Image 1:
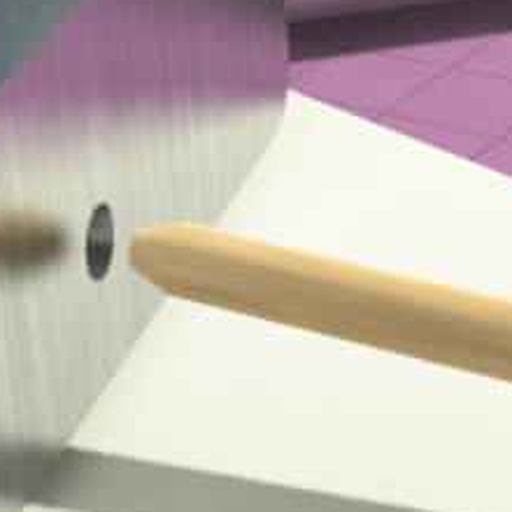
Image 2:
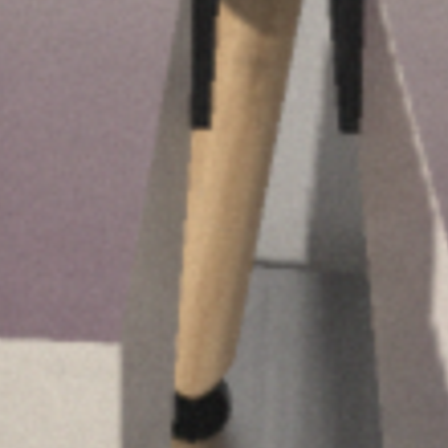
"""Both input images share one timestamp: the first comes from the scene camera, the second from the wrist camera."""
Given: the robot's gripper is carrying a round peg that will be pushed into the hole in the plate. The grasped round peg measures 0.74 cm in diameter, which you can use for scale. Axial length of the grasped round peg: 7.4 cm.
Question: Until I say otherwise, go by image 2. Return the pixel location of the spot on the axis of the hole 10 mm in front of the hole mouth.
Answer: (189, 342)
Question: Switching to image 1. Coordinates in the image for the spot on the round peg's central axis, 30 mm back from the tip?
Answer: (434, 322)
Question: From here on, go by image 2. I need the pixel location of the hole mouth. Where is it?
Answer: (191, 402)
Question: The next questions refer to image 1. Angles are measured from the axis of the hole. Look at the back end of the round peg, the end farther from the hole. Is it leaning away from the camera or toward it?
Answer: Toward it
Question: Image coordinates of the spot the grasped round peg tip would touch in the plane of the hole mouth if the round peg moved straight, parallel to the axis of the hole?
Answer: (100, 245)
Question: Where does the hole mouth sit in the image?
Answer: (100, 242)
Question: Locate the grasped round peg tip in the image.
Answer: (137, 249)
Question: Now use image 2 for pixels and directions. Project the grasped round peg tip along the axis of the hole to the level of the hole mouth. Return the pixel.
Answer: (192, 399)
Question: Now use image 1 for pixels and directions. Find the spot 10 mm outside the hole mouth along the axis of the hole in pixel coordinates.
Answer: (196, 252)
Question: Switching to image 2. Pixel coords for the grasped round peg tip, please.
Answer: (191, 376)
